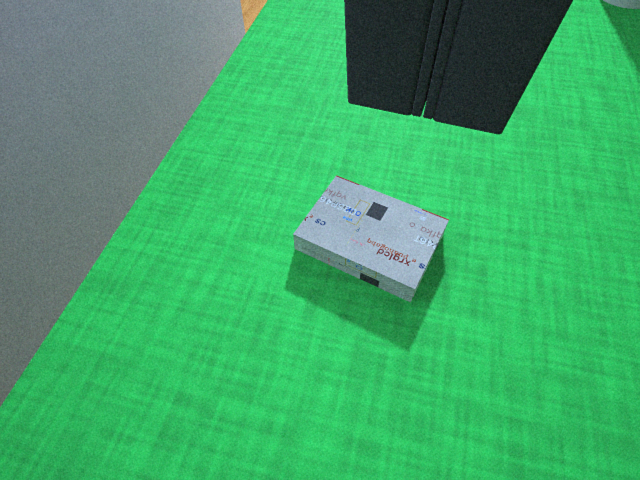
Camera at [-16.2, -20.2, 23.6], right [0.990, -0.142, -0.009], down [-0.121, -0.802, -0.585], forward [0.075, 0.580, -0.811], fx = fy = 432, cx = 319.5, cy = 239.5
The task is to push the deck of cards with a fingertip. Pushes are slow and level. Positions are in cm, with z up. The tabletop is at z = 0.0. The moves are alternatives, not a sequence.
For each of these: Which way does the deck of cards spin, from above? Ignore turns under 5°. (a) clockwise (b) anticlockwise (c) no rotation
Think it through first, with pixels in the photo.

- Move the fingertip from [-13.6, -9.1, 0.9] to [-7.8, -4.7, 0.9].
Center of mass: [370, 234]
Path: [339, 309] to [417, 237]
Looking along the push, its line passes 2.3 cm right of the center of mass.
Pushing on the right turns it counterclockwise.
Answer: b

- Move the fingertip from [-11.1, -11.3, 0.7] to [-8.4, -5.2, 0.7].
Center of mass: [370, 234]
Path: [390, 340] to [409, 247]
Looking along the push, its line passes 2.6 cm right of the center of mass.
Pushing on the right turns it counterclockwise.
Answer: b

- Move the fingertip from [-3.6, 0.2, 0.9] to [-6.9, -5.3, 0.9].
Center of mass: [370, 234]
Path: [454, 176] to [433, 242]
Looking along the push, its line passes 3.9 cm left of the center of mass.
Pushing on the left turns it clockwise.
Answer: a

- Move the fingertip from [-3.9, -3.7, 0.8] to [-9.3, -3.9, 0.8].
Center of mass: [370, 234]
Path: [468, 219] to [391, 231]
The line of the push goes through the center of mass.
The fingertip meets that side 50° from head-on, so it slides along it, and the force ends up left of the center of mass.
That turns it clockwise.
Answer: a

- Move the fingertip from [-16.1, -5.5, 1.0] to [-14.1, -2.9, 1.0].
Center of mass: [370, 234]
Path: [290, 263] to [316, 226]
Looking along the push, its line passes 3.4 cm left of the center of mass.
Pushing on the left turns it clockwise.
Answer: a

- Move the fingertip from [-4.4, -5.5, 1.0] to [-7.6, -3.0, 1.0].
Center of mass: [370, 234]
Path: [471, 239] to [413, 216]
Looking along the push, its line passes 2.6 cm right of the center of mass.
Pushing on the right turns it counterclockwise.
Answer: b

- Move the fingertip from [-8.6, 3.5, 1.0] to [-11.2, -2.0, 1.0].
Center of mass: [370, 234]
Path: [377, 151] to [357, 210]
Looking along the push, its line passes 1.3 cm right of the center of mass.
Pushing on the right turns it counterclockwise.
Answer: b

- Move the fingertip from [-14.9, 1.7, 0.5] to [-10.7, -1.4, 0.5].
Center of mass: [370, 234]
Path: [297, 181] to [361, 208]
Looking along the push, its line passes 2.0 cm left of the center of mass.
Pushing on the left turns it clockwise.
Answer: a
